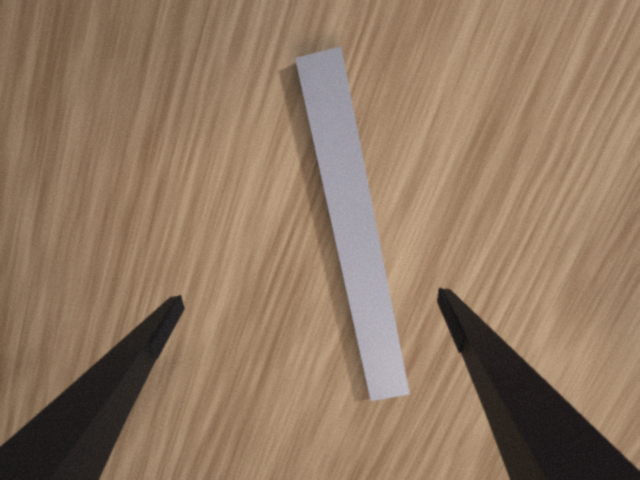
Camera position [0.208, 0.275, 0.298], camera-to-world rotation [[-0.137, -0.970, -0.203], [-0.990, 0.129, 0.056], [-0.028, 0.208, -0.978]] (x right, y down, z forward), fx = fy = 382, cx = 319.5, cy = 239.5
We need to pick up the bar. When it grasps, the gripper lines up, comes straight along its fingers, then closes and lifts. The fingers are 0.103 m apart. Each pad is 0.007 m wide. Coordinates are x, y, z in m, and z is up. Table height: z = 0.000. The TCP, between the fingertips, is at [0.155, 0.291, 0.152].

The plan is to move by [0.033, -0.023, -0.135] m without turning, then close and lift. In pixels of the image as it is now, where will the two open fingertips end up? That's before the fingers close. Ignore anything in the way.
[273, 188] and [414, 183]

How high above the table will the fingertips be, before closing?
0.017 m

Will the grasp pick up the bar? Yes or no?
No

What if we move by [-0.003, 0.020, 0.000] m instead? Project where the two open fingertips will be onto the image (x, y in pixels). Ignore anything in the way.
[137, 314] and [387, 307]

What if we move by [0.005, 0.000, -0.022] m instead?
[199, 273] and [423, 266]

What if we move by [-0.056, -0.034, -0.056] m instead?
[297, 350] and [478, 346]

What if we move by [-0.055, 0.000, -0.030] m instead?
[227, 379] and [429, 375]
